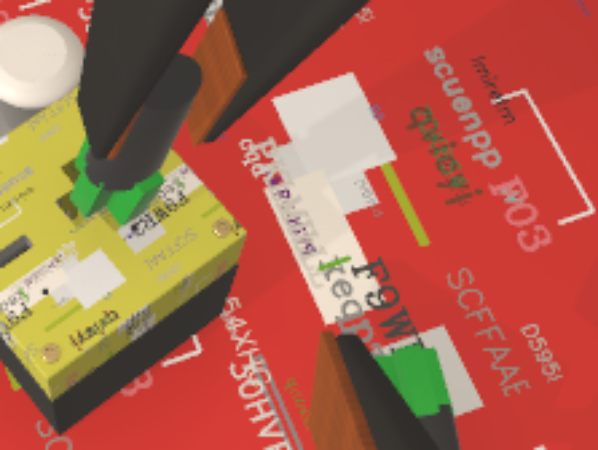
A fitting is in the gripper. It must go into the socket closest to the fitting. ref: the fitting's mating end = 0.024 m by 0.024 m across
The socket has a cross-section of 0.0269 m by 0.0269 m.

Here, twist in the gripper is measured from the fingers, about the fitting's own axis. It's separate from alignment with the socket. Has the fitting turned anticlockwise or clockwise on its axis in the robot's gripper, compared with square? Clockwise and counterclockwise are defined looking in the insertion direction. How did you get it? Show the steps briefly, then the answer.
Across its tip, its midline runs from (85, 159) to (130, 220)
Square in the fingers, that would run from (97, 155) to (118, 225)
So it's rolled about 22° anticlockwise
So: Anticlockwise
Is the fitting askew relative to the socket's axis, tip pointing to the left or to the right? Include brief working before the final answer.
Tip at (107, 189)
50 mm back along its center line: (154, 105)
If it were straight, that would be at (107, 98)
The difference has a component of 46.4 px to the right
At about 4.04 px/mm, that's 46.4 / 4.04 = 11.5 mm
Its rear end leans asin(11.5 / 50) = 13° that way, so its tip points to the left
So: Left
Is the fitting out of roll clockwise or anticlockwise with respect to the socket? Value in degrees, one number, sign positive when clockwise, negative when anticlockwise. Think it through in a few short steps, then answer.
Across its tip, its midline runs from (85, 159) to (130, 220)
Matched to the socket, that would run from (85, 159) to (130, 220)
So it's rolled about 0°
So: 0
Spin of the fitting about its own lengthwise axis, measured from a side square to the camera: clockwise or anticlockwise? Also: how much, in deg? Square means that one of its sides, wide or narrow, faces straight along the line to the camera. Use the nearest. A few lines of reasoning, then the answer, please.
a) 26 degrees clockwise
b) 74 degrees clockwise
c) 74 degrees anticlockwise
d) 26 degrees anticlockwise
Across its tip, its midline runs from (85, 159) to (130, 220)
Square to the camera, that would run from (74, 170) to (141, 208)
So it's rolled about 26° clockwise
So: a
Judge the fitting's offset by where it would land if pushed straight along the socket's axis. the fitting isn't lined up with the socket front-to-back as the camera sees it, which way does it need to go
back, away from the camera
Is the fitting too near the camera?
Yes
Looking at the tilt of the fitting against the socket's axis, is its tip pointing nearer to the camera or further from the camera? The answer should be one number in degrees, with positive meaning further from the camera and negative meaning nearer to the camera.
1
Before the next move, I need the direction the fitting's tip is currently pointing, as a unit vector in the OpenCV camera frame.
[-0.23, 0.27, 0.93]
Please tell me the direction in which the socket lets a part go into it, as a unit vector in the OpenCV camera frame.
[0.00, 0.30, 0.95]
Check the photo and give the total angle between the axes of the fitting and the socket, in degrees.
13 degrees
